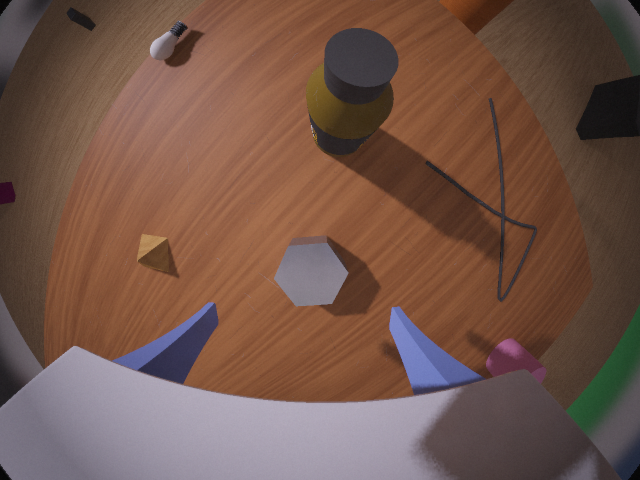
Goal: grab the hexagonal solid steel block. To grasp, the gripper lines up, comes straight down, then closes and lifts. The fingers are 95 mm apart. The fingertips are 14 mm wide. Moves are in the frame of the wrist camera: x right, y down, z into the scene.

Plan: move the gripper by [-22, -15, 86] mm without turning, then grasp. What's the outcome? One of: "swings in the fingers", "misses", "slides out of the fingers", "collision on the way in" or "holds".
collision on the way in

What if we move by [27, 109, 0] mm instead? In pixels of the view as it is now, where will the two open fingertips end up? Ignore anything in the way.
[276, 453] and [408, 448]

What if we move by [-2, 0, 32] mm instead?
[233, 299] and [374, 302]

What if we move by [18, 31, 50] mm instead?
[268, 333] and [392, 333]

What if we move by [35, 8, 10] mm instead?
[281, 324] and [438, 320]

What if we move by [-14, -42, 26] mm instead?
[212, 238] and [359, 239]

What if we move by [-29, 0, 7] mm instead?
[180, 305] and [336, 315]

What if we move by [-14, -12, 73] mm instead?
[236, 274] and [349, 276]
